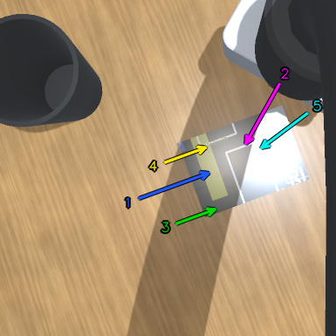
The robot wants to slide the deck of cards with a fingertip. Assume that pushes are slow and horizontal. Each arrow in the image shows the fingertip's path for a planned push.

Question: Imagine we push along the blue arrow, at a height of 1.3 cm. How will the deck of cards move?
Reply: It slides along with almost no turn.
